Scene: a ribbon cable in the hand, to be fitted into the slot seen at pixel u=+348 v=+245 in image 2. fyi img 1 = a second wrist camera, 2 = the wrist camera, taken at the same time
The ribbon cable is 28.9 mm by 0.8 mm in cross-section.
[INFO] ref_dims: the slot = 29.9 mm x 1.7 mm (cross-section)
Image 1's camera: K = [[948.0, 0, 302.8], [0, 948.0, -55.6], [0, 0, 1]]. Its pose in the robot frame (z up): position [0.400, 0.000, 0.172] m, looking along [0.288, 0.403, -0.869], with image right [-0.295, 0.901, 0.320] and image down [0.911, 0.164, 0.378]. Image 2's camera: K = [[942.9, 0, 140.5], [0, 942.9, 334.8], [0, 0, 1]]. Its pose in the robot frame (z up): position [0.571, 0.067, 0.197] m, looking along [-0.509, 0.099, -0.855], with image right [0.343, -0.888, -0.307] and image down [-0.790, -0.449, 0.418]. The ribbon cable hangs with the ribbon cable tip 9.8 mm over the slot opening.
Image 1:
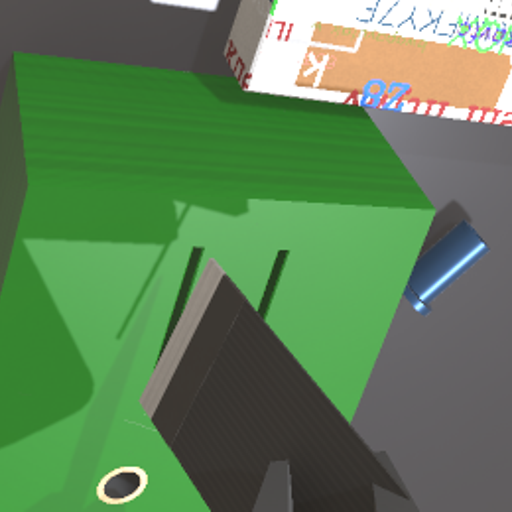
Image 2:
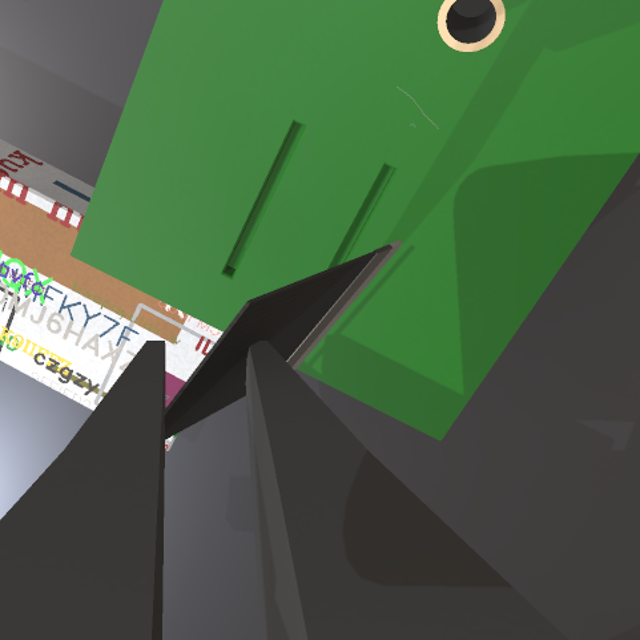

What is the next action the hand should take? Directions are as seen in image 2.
Swing the ribbon cable's back end 19.5° to the right and 4.7° away from the viewer, pivoting on its tip. Roll it 10.0° anticlockwise, as seen from its back end. Shift the ribbon cable 2.8 mm to the left and 6.7 mm toward the viewer. Then slide it straight in.
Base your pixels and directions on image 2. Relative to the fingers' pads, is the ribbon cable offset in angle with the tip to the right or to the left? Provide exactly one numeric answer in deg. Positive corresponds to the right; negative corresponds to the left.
33.5
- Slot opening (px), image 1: [176, 317]
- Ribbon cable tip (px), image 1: [175, 330]
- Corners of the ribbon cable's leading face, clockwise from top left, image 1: [208, 260], [212, 260], [143, 398], [139, 398]
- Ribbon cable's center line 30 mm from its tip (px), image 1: [282, 478]
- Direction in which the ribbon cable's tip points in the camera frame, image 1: [-0.60, -0.43, 0.67]
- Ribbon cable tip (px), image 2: [345, 307]
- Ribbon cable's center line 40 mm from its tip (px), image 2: [216, 370]
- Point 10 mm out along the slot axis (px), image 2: [340, 266]
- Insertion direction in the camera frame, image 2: [0.31, -0.42, 0.86]
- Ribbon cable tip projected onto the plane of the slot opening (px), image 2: [352, 285]
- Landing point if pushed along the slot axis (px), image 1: [163, 288]
